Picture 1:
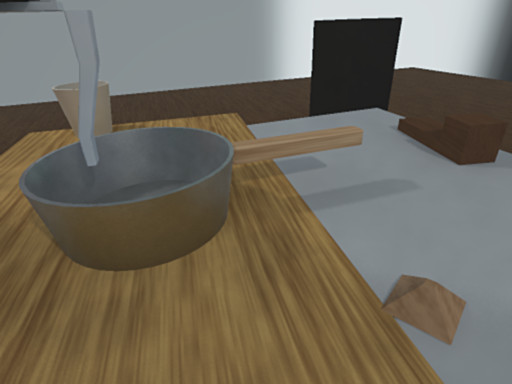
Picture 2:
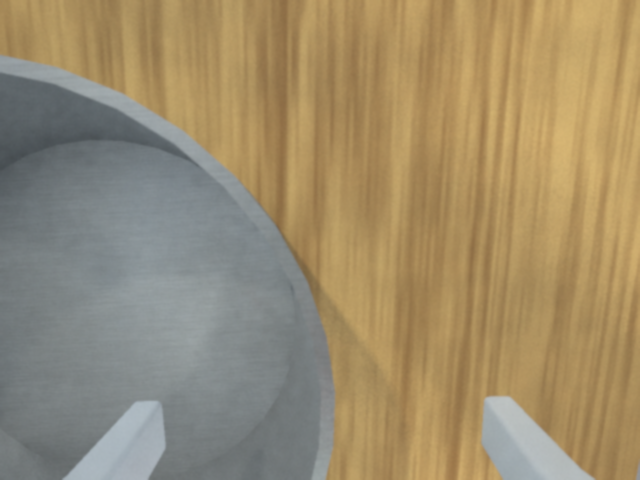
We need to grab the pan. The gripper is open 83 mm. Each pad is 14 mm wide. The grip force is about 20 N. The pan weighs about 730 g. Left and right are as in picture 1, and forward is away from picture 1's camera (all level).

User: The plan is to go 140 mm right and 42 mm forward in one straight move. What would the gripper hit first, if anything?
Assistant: The pan
